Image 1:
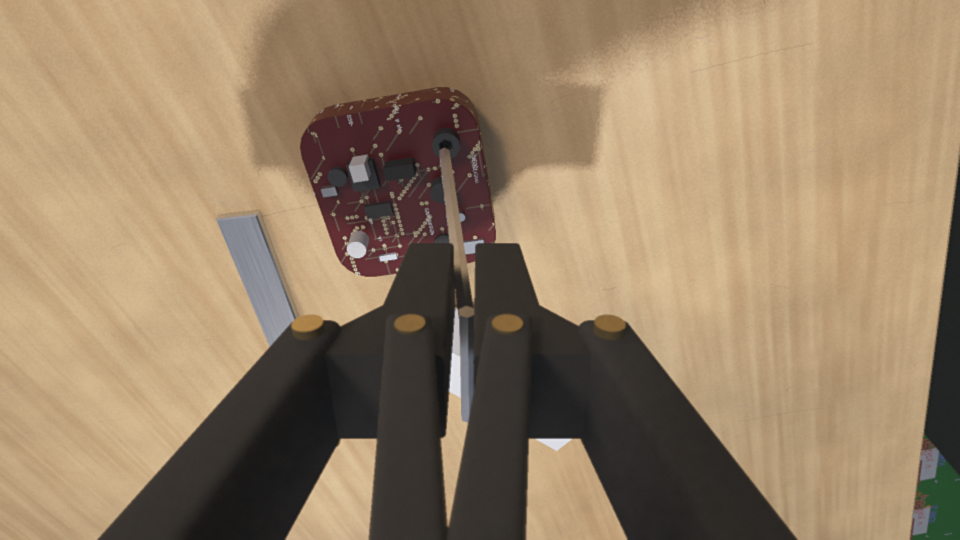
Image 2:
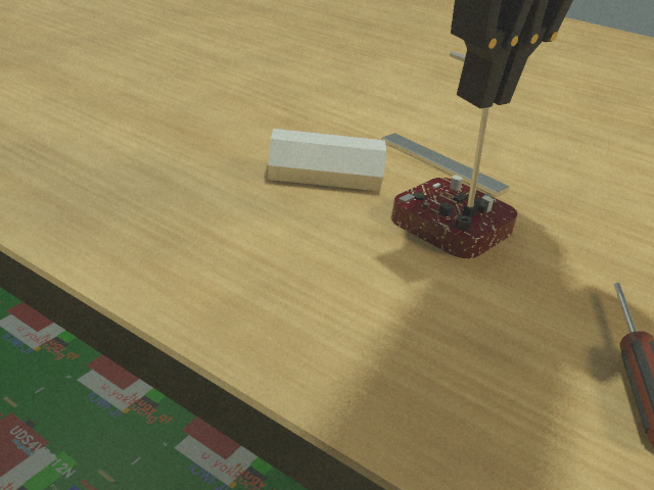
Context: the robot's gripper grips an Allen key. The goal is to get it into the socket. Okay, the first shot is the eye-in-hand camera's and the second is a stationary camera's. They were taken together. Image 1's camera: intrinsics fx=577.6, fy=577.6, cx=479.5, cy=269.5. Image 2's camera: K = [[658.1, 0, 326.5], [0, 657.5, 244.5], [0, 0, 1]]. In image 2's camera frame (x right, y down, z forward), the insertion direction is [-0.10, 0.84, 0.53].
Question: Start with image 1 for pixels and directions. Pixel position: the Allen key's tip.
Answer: (444, 152)
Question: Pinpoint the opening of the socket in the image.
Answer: (446, 146)
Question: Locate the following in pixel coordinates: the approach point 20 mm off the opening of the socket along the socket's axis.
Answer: (443, 173)
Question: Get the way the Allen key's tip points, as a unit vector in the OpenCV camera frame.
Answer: [-0.11, -0.57, 0.82]
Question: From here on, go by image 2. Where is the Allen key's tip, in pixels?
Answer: (470, 206)
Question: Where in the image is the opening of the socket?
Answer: (464, 219)
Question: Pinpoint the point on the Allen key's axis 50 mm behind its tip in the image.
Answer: (484, 120)
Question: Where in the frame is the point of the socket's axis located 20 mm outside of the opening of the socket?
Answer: (472, 187)
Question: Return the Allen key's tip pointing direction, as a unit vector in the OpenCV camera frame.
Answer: [-0.01, 0.82, 0.57]
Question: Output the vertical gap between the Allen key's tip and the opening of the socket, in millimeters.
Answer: 9 mm
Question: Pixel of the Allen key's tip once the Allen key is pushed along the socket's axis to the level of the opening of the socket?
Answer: (466, 220)
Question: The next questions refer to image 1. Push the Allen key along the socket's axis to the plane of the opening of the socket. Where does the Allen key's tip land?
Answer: (445, 141)
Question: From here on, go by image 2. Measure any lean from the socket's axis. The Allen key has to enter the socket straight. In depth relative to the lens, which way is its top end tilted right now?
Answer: Toward the lens
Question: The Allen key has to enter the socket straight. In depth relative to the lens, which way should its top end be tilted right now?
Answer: Away from the lens
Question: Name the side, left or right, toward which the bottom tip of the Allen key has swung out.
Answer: right
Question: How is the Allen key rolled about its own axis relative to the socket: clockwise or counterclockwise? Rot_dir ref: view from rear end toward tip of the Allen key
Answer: clockwise
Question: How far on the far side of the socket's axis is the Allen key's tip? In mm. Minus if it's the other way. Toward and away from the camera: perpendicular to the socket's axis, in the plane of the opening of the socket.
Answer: -1
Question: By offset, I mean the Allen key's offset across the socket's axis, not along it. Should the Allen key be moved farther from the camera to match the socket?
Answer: Yes
